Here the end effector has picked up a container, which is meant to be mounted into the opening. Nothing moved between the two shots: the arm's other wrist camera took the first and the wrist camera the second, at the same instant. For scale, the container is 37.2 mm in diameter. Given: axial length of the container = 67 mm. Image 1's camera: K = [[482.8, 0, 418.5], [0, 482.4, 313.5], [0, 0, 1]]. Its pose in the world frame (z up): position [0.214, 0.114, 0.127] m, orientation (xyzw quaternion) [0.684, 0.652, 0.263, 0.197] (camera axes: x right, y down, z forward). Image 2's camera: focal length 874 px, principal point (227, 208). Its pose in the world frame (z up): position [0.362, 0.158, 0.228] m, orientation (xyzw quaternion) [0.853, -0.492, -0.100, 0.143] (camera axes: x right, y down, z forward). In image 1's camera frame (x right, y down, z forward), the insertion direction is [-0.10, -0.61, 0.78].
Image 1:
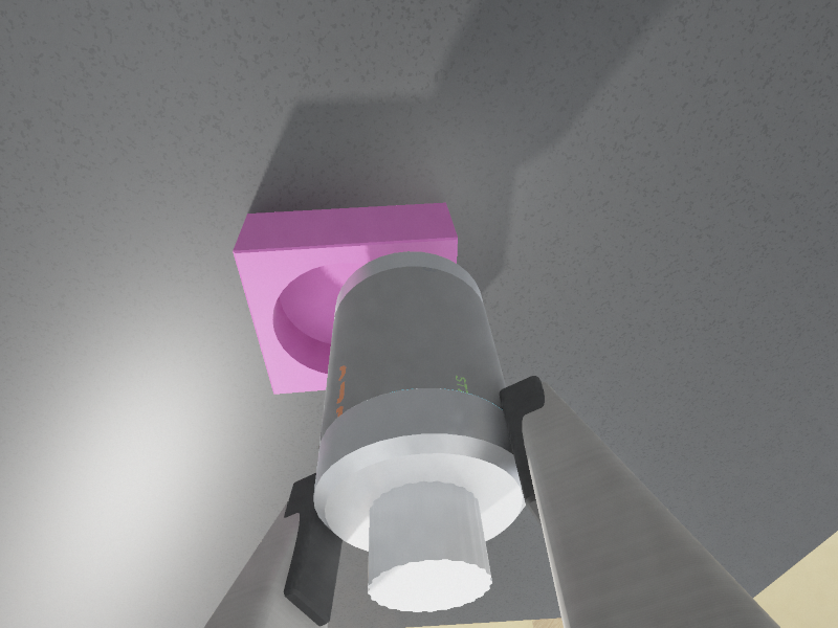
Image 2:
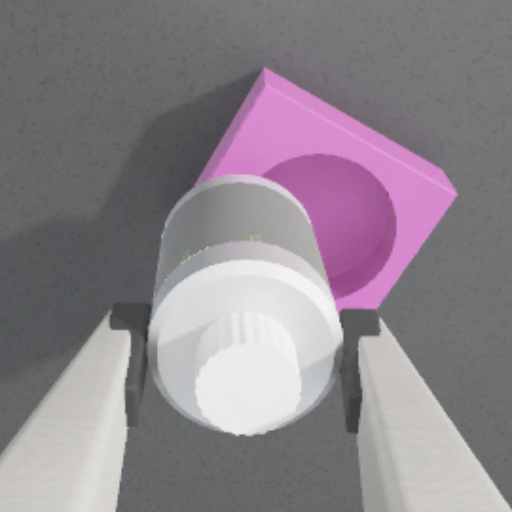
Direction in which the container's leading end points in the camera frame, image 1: [-0.06, -0.63, 0.77]
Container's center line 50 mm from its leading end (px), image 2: (244, 343)
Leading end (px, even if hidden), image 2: (237, 243)
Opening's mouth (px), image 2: (316, 230)
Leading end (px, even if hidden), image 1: (409, 309)
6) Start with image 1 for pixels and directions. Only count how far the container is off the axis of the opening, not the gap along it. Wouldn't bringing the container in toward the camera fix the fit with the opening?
No
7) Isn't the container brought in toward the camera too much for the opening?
Yes
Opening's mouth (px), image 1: (347, 324)
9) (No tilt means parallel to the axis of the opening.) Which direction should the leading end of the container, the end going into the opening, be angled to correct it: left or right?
left
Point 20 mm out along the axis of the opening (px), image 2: (322, 261)
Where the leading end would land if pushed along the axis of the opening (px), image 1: (406, 290)
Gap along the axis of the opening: 8.4 mm
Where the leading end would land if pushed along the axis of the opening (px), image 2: (238, 231)
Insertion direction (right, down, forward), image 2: [0.03, -0.34, 0.94]
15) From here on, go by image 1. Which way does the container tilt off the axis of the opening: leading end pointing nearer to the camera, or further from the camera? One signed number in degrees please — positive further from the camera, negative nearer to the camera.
-1
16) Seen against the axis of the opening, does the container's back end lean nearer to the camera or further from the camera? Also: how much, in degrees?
Further, 1°
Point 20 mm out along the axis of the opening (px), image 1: (346, 375)
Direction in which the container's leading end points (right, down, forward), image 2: [-0.02, -0.34, 0.94]
